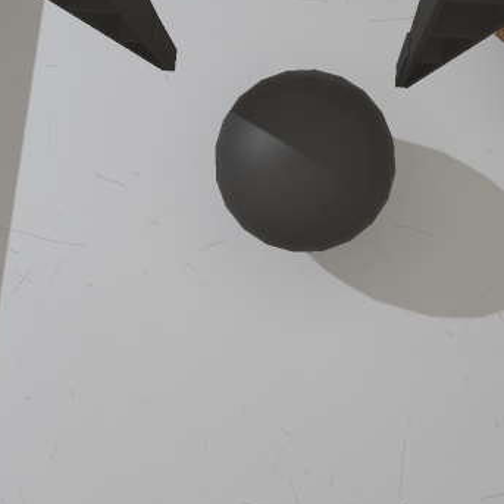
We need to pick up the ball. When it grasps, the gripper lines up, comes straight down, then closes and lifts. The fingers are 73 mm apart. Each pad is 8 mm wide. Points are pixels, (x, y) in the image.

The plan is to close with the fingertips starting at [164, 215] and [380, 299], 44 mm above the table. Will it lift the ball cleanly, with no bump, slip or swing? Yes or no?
No
